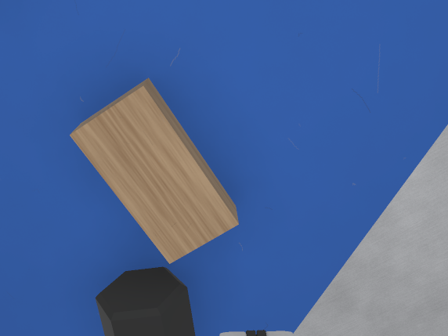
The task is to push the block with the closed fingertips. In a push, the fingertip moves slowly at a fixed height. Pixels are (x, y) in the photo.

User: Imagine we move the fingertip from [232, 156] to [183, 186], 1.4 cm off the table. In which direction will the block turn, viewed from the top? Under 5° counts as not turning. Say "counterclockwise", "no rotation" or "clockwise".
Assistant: clockwise
